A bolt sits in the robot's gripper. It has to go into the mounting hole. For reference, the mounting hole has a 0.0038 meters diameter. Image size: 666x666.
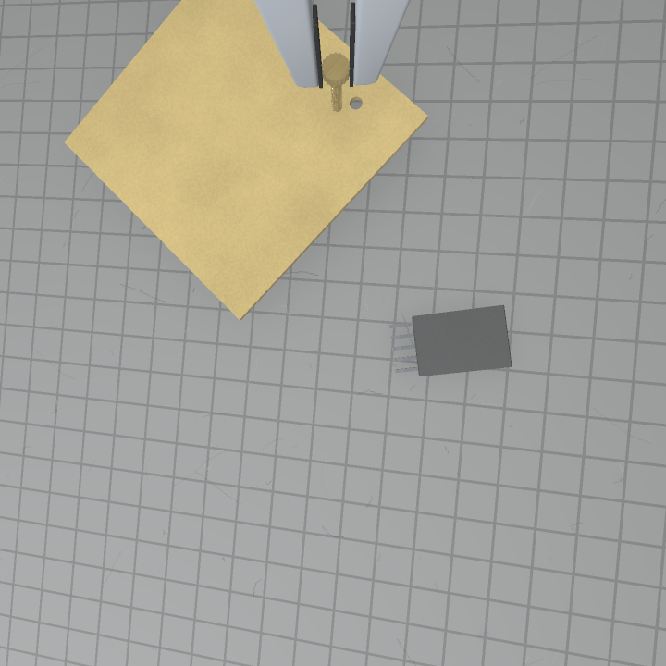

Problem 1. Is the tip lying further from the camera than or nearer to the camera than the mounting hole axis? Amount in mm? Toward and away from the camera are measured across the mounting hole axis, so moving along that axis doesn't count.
nearer, 0.1 mm
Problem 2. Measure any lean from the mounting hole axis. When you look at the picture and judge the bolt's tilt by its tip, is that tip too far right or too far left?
The tip is too far left.
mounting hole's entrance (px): (356, 103)
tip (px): (337, 107)
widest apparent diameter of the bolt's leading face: 10 px
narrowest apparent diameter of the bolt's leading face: 10 px
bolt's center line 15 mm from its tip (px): (336, 77)
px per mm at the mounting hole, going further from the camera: 3.3
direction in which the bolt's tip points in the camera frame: [0.03, 0.01, 1.00]
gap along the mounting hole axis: 1.2 mm
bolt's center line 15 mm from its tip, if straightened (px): (328, 77)
